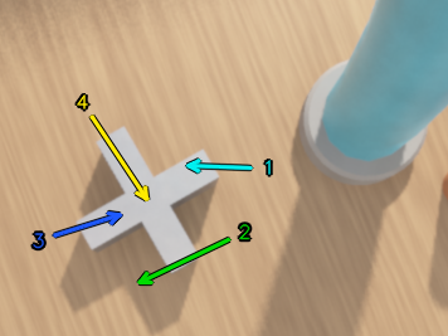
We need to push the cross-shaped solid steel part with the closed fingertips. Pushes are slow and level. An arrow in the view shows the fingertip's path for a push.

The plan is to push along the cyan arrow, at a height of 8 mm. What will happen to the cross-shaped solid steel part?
It slides, and turns counterclockwise by about 10° (seen from above).
